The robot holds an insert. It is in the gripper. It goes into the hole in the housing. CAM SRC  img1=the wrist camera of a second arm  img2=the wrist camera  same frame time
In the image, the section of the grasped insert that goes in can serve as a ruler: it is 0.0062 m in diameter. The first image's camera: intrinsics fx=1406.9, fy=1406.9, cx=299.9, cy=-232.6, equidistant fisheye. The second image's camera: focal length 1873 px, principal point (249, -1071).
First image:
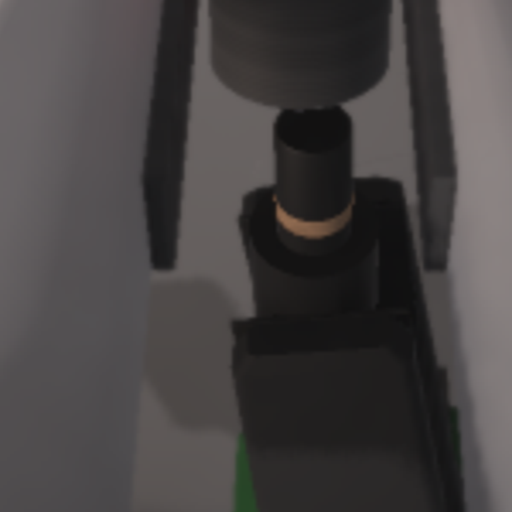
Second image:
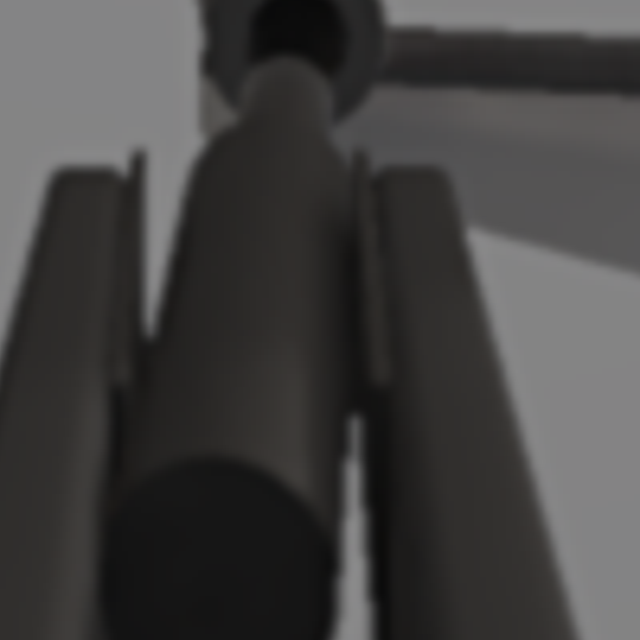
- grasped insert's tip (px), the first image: (313, 124)
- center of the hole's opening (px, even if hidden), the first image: (299, 61)
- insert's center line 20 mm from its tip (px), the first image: (314, 280)
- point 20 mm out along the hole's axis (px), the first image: (298, 264)
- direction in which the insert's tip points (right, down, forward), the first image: [-0.01, -0.84, -0.54]
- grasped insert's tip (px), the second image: (287, 105)
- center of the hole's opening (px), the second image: (297, 39)
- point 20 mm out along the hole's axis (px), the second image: (337, 194)
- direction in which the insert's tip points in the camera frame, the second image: [0.09, 0.12, 0.99]
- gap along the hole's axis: 6.9 mm
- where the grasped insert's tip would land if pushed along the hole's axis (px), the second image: (275, 56)
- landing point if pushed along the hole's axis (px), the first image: (314, 49)
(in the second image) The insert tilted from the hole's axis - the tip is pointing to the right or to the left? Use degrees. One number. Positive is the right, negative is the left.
+10.4
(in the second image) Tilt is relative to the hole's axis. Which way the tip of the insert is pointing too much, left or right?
It points too much to the right.
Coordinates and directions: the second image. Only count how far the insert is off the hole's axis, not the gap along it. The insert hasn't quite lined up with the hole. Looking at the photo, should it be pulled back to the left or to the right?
It should be pulled back to the right.
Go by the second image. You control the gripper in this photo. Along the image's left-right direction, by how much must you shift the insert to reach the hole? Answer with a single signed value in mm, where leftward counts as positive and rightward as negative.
-1.7 mm
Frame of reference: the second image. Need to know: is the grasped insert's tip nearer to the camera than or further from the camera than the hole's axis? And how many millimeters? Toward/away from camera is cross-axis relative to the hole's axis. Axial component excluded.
further, 0.6 mm
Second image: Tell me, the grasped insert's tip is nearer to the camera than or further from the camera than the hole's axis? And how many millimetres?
further, 0.6 mm
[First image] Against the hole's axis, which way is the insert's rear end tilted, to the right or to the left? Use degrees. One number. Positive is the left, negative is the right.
-0.9
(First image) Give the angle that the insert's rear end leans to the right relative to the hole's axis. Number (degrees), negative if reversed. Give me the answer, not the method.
+0.9
